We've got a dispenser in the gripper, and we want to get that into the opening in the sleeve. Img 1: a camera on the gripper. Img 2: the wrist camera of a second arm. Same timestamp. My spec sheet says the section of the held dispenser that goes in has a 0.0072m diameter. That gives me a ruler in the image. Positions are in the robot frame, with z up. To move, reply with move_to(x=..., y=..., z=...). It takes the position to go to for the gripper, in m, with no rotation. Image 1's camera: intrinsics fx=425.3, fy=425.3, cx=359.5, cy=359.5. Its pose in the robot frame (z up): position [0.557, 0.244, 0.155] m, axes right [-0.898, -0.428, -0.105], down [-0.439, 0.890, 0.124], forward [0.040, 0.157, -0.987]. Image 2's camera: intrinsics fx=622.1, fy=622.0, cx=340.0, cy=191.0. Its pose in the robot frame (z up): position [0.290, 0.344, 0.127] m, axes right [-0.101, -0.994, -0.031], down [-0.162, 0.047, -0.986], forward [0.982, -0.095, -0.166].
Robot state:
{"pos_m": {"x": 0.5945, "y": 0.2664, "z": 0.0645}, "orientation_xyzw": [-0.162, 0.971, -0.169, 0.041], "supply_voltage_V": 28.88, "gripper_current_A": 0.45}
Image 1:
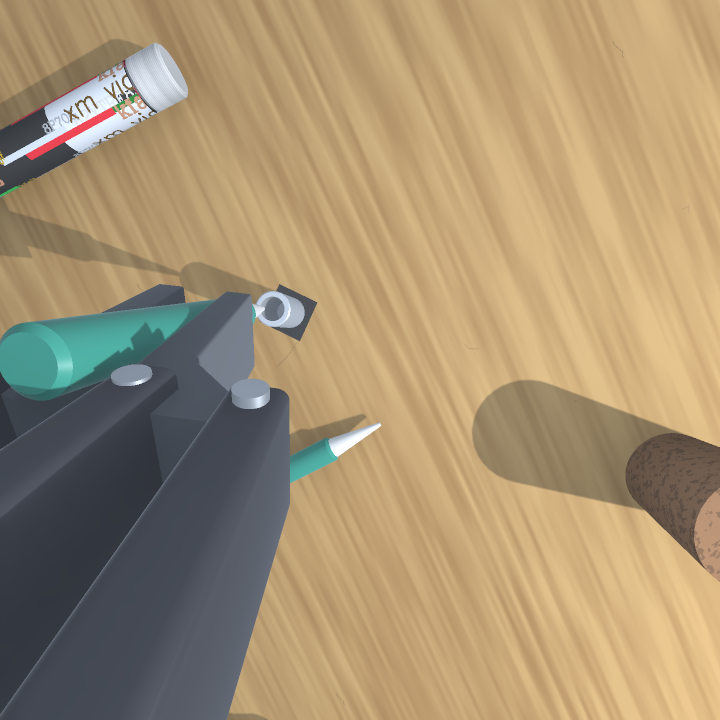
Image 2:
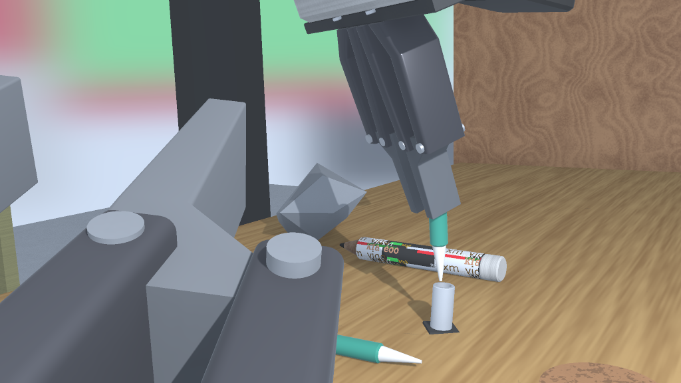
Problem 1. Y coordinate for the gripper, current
0.2664 m
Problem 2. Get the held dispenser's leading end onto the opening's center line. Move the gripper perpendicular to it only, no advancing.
move_to(x=0.5921, y=0.2652, z=0.0644)
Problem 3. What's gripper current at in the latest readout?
0.45 A
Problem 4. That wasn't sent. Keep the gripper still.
move_to(x=0.5945, y=0.2664, z=0.0645)
